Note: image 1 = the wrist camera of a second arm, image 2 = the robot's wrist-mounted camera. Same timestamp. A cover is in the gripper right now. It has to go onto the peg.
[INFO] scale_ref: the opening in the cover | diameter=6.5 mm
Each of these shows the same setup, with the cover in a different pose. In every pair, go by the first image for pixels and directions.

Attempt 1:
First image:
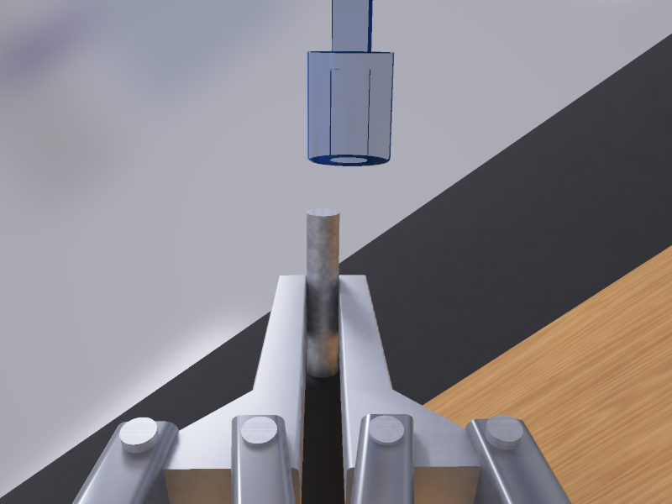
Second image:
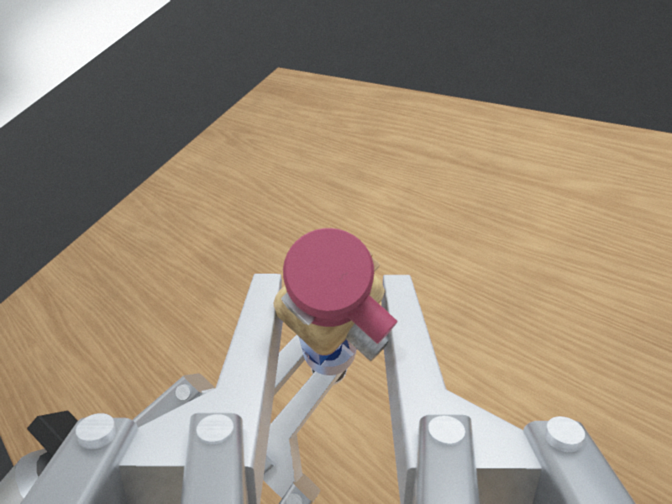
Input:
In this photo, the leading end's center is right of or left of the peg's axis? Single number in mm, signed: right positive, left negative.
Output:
4.4
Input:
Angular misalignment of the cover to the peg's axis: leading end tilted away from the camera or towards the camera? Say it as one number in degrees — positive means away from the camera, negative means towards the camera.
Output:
0.0
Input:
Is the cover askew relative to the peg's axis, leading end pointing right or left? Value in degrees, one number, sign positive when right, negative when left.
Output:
0.0
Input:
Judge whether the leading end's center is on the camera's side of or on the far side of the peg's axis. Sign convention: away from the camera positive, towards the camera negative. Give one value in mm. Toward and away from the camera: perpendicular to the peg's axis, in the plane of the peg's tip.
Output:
-4.3
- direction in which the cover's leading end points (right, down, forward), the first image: [-0.01, 0.96, 0.29]

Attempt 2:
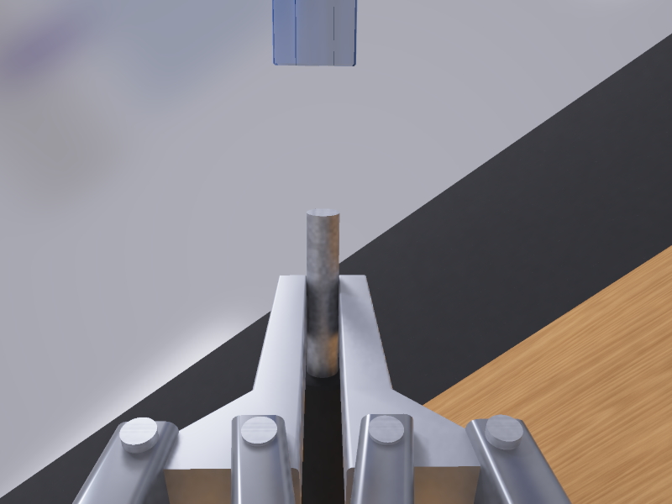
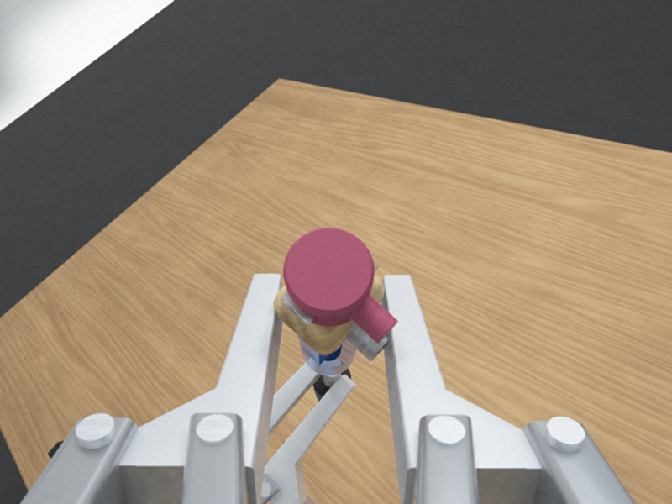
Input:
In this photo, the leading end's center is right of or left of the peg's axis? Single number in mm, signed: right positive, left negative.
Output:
-1.5
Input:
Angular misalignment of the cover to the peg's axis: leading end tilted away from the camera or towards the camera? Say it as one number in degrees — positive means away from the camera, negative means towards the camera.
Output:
-0.1
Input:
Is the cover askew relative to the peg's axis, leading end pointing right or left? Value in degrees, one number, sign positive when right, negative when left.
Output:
0.0
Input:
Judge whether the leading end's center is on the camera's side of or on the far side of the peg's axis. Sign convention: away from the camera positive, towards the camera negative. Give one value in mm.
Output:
0.4
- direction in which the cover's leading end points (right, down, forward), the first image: [-0.01, 0.96, 0.29]

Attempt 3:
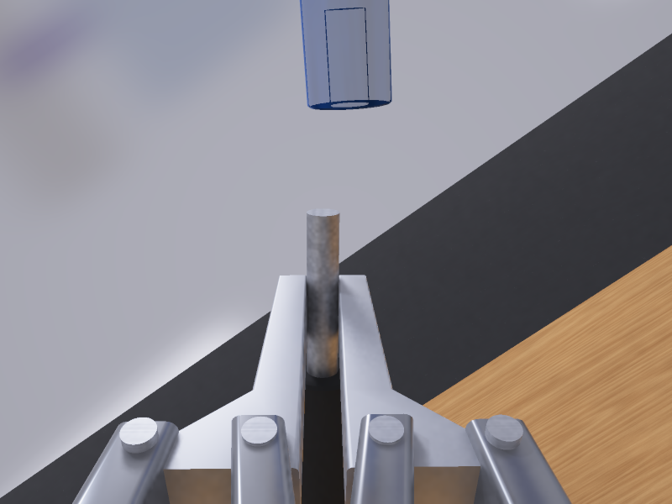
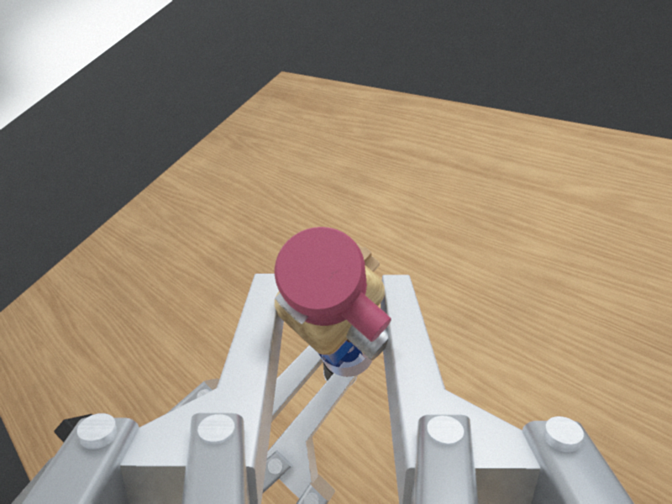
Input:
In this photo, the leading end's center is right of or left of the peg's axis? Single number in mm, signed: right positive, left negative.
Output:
4.4
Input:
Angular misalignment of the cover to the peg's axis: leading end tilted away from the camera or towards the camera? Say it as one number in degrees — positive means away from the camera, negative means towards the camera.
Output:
3.0
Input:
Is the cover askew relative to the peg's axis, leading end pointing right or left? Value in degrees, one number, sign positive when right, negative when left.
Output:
3.9
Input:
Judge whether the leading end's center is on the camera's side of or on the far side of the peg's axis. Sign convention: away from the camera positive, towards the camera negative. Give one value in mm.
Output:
-4.0
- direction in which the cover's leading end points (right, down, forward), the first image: [0.06, 0.94, 0.34]

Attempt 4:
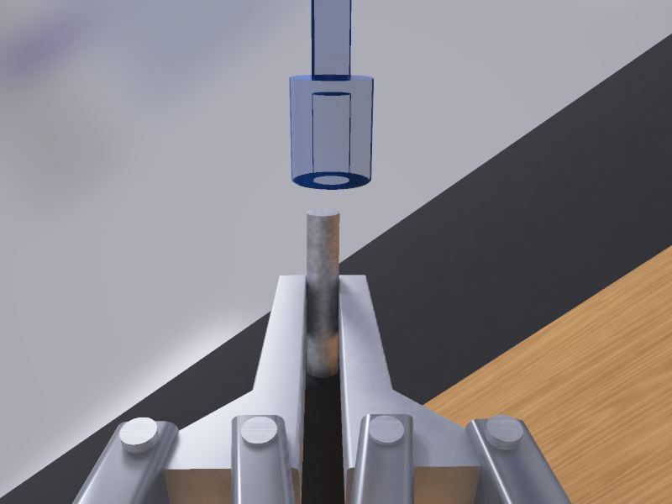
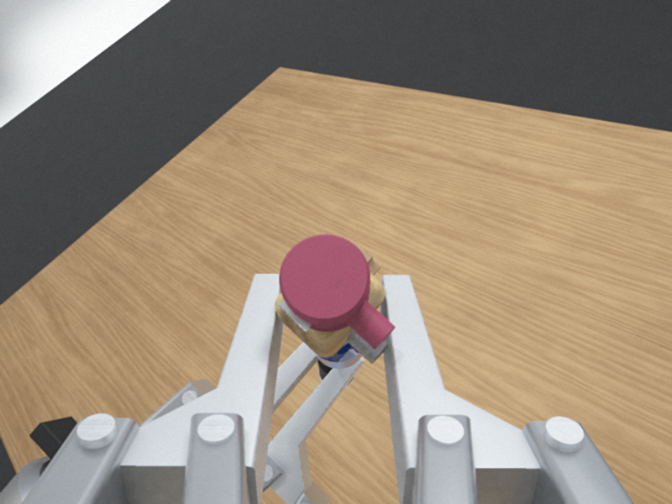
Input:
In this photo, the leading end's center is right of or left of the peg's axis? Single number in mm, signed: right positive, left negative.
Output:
1.4
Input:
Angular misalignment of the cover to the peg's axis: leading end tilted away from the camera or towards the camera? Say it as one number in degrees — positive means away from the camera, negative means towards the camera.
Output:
3.3
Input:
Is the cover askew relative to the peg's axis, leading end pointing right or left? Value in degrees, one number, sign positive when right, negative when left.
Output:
0.4
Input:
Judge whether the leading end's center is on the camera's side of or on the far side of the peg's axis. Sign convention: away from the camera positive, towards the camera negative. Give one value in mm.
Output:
-1.8
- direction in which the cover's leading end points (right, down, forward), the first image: [0.00, 0.94, 0.35]

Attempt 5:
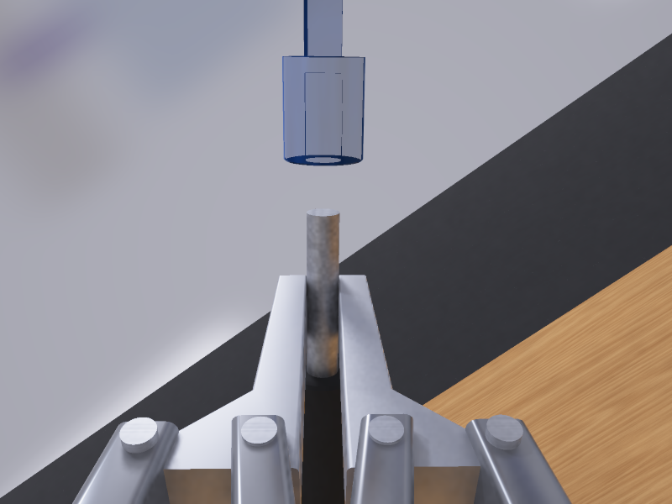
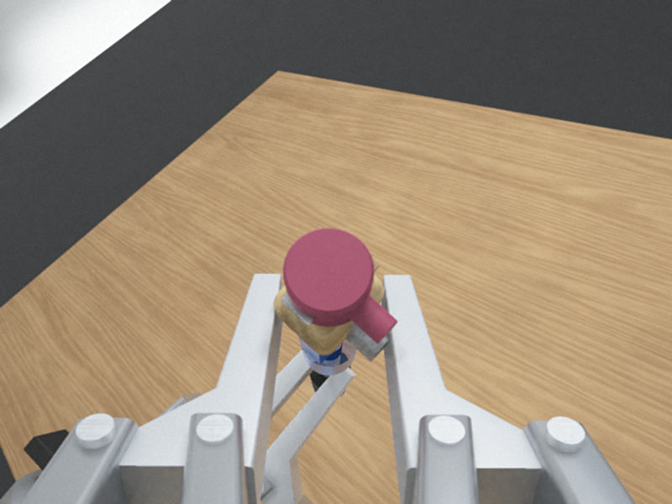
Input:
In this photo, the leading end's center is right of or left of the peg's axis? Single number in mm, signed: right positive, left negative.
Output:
0.0
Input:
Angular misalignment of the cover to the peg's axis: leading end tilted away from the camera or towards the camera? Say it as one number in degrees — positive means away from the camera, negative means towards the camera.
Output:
0.0
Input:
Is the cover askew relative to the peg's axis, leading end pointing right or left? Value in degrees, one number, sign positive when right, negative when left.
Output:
0.0
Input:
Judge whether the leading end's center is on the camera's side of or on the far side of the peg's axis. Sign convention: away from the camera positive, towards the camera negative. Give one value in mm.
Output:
0.0
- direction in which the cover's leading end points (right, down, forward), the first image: [-0.01, 0.96, 0.29]
